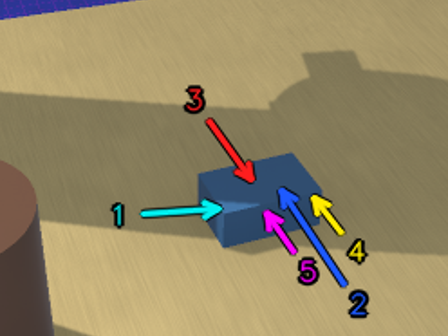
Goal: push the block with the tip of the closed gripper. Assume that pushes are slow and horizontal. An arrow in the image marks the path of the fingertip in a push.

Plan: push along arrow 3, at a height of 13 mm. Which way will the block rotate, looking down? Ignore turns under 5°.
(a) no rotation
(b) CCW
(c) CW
a
